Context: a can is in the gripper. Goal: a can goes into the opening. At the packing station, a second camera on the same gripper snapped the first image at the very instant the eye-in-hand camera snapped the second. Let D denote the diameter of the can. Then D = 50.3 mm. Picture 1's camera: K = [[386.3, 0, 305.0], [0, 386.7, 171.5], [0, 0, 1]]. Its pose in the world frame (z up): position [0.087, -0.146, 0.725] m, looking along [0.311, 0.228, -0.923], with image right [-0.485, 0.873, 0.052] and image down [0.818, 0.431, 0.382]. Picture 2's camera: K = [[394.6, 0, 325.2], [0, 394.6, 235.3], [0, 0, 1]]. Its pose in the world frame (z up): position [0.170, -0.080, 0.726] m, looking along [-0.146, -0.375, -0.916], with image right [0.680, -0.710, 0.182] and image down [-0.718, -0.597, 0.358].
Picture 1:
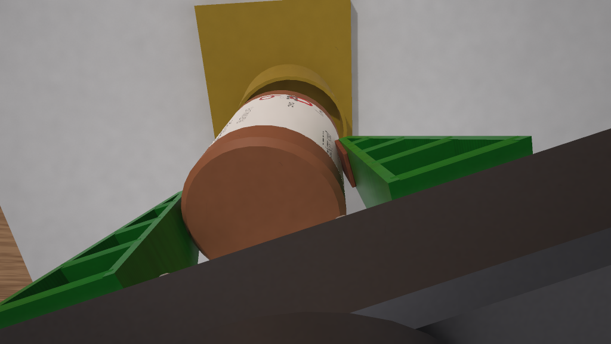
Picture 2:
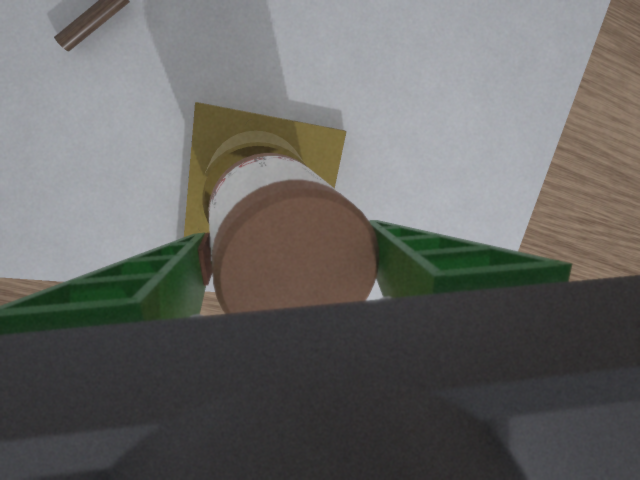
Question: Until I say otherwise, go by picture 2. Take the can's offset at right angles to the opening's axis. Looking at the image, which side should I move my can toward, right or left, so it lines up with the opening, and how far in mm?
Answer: Left, 3.3 mm

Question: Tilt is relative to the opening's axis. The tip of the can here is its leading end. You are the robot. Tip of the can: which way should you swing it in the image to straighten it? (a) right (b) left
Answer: a

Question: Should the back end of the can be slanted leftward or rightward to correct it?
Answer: It should be slanted leftward.

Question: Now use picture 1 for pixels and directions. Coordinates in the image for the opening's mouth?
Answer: (290, 134)

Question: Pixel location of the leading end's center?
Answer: (283, 145)

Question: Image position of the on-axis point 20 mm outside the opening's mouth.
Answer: (290, 147)

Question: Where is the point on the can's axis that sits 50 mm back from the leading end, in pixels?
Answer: (268, 197)

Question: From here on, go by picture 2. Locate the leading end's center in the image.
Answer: (268, 210)

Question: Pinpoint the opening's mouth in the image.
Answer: (260, 201)

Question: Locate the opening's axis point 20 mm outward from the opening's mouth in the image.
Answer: (261, 215)

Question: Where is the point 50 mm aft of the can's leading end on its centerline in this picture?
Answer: (292, 255)

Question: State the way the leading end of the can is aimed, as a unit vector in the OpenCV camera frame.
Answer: [-0.28, -0.35, 0.89]

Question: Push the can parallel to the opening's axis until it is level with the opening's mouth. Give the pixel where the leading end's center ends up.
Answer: (267, 201)

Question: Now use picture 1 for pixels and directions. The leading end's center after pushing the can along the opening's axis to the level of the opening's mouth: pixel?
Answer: (283, 136)
